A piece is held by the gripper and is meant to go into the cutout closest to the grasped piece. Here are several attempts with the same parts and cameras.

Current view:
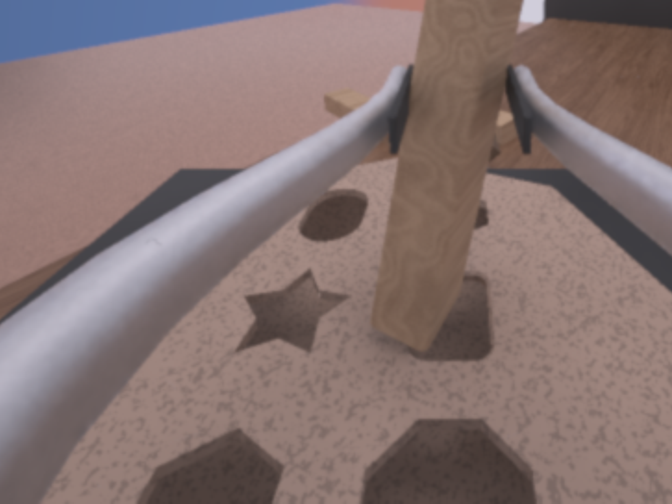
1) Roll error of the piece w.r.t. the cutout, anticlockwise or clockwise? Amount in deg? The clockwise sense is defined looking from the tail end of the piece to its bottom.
21 degrees clockwise
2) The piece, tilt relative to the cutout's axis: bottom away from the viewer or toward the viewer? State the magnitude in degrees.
2 degrees toward
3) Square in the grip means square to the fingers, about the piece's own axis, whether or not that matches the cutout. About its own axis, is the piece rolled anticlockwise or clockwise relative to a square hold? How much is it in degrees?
21 degrees clockwise
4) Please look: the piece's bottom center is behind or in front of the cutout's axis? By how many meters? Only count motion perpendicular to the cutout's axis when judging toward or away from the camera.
0.0004 m in front
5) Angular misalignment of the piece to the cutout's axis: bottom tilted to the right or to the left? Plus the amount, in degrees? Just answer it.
11 degrees left

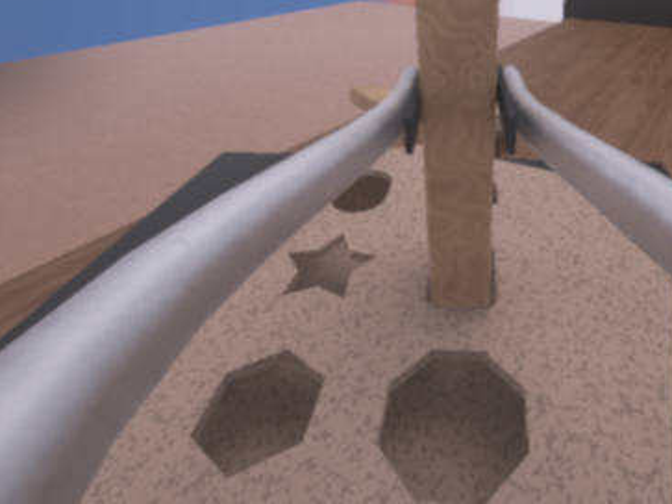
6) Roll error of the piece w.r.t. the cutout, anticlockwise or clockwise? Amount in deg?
0 degrees
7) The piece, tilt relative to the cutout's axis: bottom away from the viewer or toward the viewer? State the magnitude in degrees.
11 degrees away
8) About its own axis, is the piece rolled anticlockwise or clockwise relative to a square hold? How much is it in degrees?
3 degrees clockwise
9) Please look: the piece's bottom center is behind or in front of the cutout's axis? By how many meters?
0.0060 m in front
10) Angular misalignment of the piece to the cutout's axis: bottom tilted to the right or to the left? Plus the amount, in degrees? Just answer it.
0 degrees

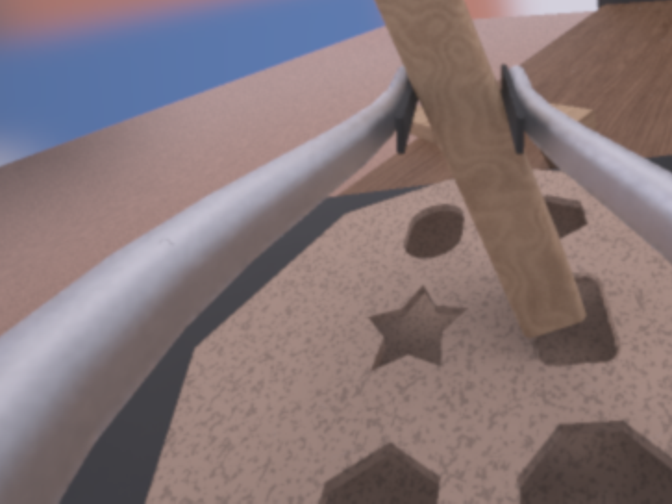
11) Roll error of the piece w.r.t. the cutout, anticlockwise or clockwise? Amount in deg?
4 degrees anticlockwise
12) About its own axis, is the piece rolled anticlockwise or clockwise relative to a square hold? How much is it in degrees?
0 degrees
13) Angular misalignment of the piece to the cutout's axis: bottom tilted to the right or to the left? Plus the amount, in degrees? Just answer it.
12 degrees right

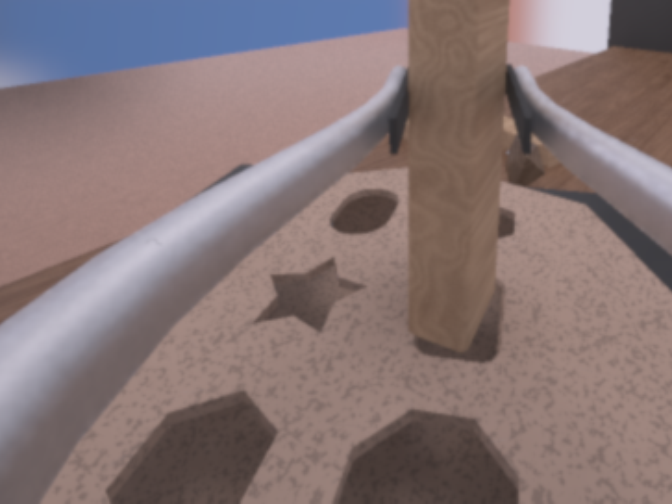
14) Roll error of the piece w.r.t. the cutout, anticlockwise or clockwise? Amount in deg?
13 degrees clockwise
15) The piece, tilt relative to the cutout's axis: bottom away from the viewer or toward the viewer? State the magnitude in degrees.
2 degrees away
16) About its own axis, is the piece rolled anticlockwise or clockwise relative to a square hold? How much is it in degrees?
22 degrees clockwise
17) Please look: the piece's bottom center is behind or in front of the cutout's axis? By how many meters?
0.0010 m behind
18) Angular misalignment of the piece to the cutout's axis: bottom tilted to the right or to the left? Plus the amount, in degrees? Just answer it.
1 degree left

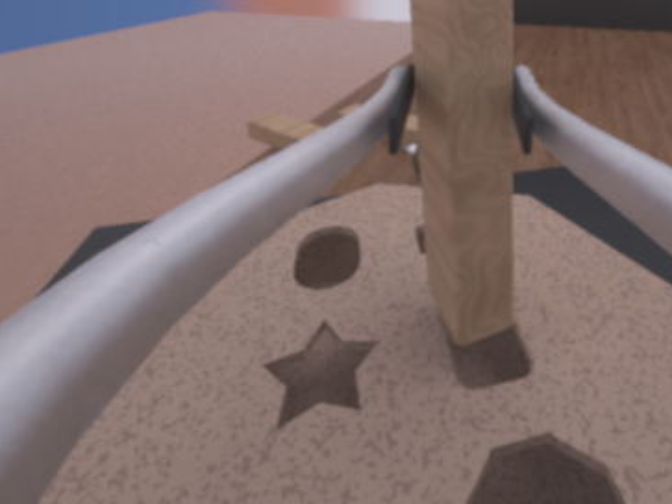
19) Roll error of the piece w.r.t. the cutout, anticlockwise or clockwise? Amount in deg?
9 degrees anticlockwise
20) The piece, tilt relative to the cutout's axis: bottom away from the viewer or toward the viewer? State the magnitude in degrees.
1 degree away
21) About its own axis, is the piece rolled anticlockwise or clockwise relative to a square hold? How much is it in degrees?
23 degrees anticlockwise
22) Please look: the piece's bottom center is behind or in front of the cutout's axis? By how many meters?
0.0001 m behind
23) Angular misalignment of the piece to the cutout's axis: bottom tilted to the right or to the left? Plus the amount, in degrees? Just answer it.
2 degrees right

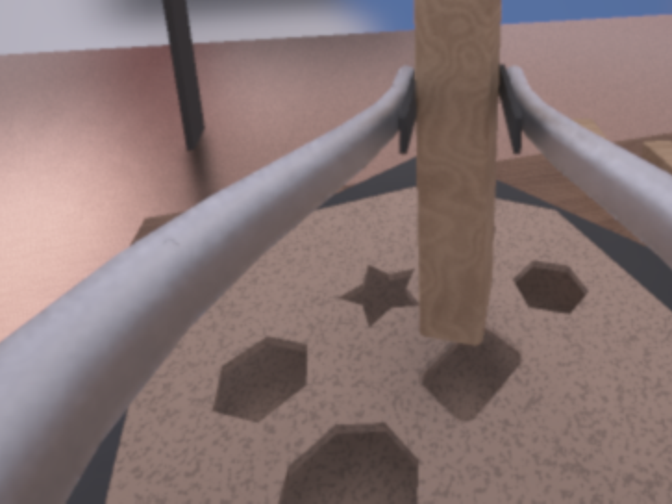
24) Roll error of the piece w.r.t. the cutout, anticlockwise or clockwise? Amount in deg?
32 degrees anticlockwise
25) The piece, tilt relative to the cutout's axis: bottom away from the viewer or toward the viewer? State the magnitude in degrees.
0 degrees
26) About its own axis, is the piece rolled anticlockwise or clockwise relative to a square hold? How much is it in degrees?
11 degrees clockwise
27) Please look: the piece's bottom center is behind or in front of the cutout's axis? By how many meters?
0.0065 m in front
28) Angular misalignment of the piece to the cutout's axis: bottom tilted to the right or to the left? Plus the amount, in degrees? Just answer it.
0 degrees

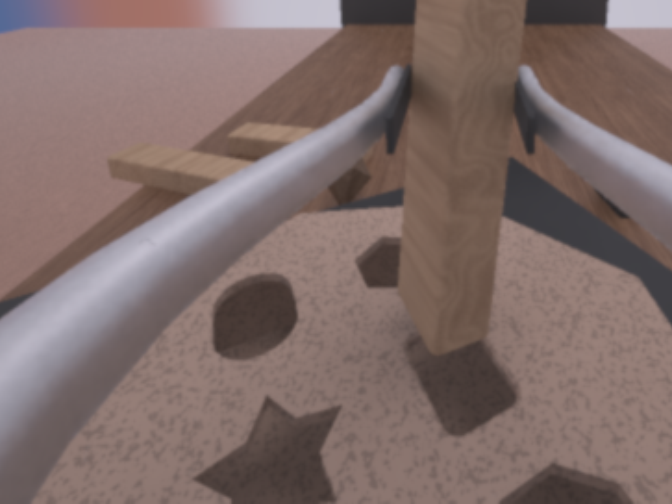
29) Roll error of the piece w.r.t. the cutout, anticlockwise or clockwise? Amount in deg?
1 degree clockwise
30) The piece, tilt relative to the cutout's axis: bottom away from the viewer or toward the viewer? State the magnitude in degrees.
3 degrees toward
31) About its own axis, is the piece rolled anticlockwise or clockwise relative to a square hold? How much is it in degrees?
29 degrees anticlockwise
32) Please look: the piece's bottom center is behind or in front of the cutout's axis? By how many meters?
0.0087 m behind
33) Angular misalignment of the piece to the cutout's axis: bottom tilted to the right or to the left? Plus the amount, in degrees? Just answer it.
5 degrees left

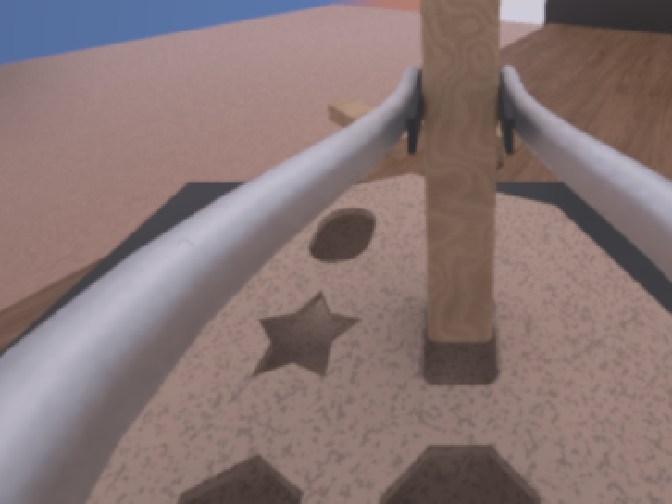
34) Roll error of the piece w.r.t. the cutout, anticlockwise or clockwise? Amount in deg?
0 degrees
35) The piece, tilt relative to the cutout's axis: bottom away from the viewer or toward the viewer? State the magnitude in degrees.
0 degrees
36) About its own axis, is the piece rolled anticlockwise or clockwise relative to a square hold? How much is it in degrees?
0 degrees
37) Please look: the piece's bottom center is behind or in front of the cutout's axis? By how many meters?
0.0000 m
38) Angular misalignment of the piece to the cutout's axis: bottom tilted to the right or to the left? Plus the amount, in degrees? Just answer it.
0 degrees
